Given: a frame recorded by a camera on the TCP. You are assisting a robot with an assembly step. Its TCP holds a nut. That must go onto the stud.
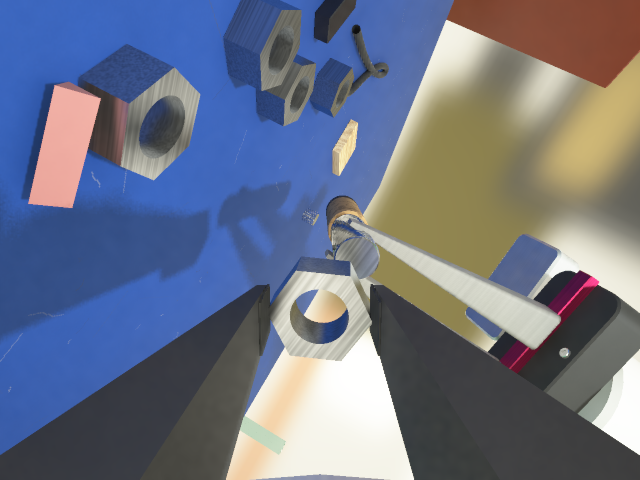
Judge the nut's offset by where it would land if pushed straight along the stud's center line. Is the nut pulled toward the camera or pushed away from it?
pushed
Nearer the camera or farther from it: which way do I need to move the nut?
Nearer the camera.
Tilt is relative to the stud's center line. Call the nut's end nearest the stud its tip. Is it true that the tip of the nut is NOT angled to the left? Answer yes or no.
yes
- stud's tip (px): (356, 259)
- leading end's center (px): (322, 298)
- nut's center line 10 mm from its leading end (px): (320, 308)
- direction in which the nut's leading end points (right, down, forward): [0.07, -0.25, 0.97]
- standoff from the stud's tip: 17.8 mm
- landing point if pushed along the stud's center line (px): (321, 282)
